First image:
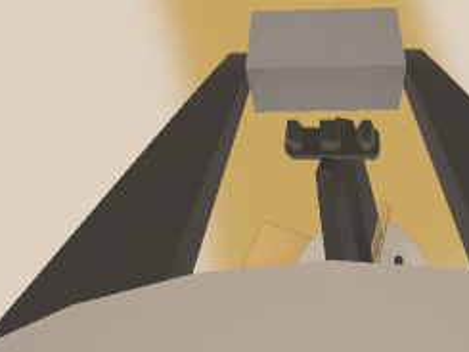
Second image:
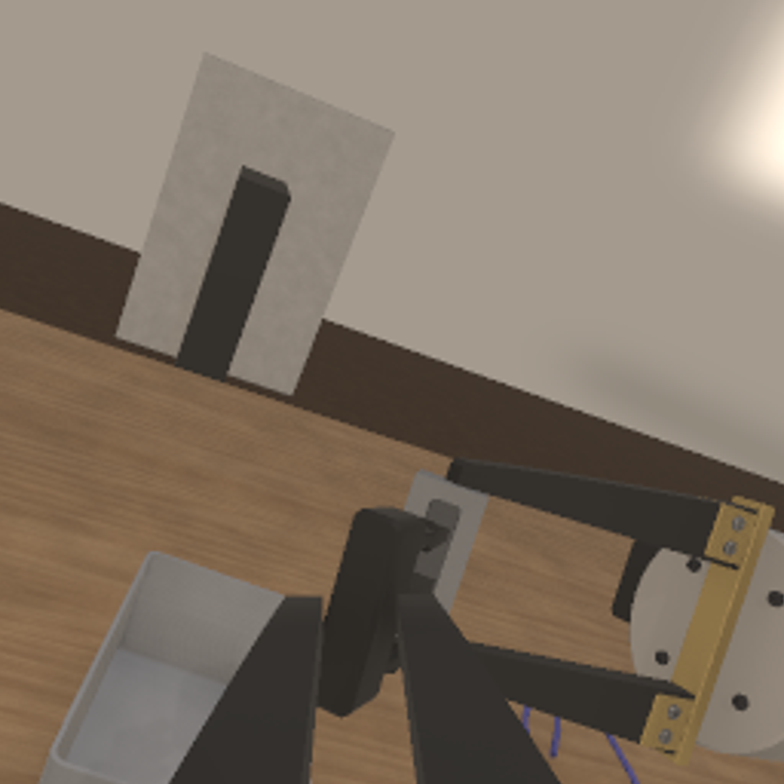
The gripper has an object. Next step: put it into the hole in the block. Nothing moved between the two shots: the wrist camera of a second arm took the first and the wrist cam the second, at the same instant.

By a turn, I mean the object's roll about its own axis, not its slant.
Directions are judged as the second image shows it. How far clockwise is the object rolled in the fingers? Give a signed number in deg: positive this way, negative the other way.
19

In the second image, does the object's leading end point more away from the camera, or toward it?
Away
